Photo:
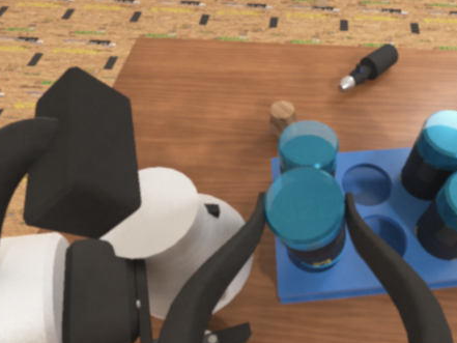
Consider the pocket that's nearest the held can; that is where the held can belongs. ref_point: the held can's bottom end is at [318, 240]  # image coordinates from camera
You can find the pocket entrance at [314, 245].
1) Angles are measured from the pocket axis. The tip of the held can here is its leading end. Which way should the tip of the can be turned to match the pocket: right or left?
Left

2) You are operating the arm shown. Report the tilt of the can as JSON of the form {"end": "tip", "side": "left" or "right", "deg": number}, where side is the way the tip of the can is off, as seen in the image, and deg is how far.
{"end": "tip", "side": "right", "deg": 7}

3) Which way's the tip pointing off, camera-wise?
Away from the camera.

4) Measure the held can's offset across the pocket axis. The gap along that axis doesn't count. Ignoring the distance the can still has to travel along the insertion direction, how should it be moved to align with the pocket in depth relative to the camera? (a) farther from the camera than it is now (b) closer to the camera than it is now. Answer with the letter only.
b

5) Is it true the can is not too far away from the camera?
No
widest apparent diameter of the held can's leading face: 51 px
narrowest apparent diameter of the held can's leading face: 49 px
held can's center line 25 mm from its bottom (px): [314, 232]
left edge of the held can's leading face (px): [293, 238]
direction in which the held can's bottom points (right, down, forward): [0.13, 0.35, 0.93]
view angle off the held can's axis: 14°
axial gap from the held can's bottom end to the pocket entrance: 6.0 mm
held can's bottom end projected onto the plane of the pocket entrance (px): [317, 243]
